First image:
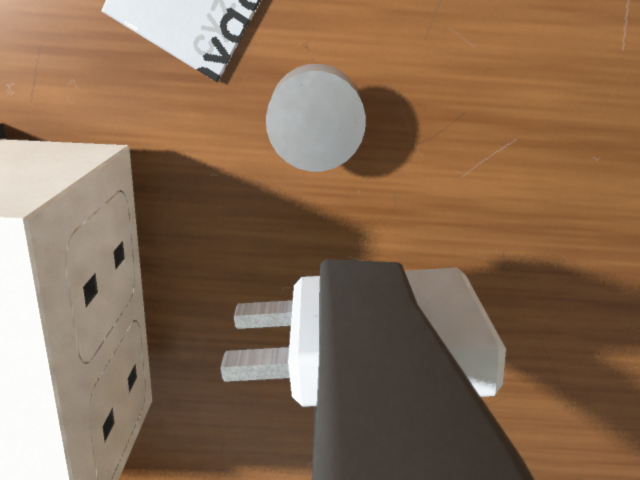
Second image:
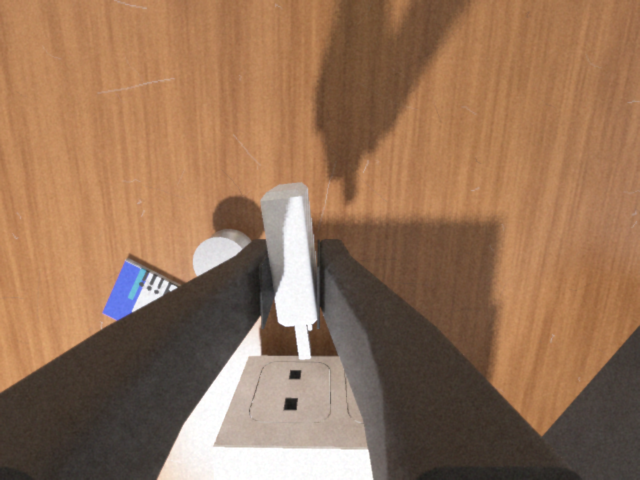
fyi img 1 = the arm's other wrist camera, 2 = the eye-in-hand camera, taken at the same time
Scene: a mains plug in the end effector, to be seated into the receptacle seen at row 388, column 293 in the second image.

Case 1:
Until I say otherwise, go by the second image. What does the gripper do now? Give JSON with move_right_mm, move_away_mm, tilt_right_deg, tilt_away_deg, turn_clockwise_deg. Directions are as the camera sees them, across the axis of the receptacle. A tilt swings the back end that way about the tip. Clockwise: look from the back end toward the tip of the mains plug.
{"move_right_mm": -6.4, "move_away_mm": 19.7, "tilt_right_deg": 6, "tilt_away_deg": -1, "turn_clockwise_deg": 1}
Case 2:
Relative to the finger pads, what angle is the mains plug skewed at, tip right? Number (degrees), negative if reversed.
6.5
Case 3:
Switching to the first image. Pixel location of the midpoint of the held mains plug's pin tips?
(230, 339)
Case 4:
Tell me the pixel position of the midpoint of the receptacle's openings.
(105, 271)
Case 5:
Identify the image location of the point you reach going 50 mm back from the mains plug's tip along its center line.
(429, 327)
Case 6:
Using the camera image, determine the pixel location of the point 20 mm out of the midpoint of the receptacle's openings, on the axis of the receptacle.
(178, 274)
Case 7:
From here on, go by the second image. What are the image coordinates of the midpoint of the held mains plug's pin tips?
(306, 340)
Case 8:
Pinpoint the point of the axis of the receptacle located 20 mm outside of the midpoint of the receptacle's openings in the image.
(292, 351)
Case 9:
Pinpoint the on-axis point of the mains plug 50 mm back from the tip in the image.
(290, 221)
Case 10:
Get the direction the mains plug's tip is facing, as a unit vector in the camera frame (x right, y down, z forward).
[0.11, 0.97, 0.23]
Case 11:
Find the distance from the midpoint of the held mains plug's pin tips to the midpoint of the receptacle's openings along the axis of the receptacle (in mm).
36.8 mm
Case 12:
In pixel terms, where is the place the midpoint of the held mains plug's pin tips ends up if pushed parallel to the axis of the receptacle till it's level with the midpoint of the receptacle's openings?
(307, 416)
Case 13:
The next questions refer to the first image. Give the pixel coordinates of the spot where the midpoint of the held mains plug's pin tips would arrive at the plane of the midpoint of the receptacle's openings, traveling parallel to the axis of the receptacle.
(82, 333)
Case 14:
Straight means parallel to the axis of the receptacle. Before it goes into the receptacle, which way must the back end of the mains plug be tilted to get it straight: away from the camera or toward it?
The back end must be tilted 3.1° away from the camera.
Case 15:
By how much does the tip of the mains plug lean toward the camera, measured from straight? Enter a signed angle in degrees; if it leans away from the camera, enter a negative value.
-3.1°
